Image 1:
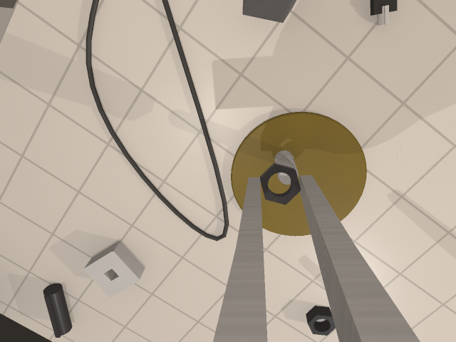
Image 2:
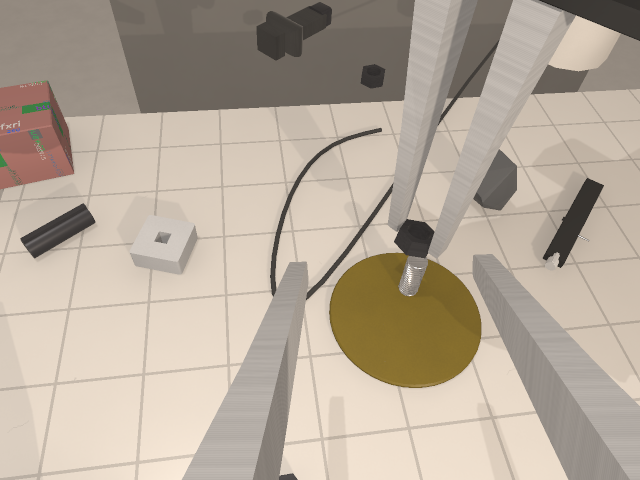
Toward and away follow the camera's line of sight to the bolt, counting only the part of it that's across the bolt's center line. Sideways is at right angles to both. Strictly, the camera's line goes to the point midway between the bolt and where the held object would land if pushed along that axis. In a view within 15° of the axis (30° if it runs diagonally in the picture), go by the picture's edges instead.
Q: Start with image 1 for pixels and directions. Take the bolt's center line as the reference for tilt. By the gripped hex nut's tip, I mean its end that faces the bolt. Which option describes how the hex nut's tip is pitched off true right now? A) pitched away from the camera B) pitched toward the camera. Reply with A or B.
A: A

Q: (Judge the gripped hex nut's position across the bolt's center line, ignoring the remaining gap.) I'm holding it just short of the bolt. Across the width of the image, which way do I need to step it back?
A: To the right.
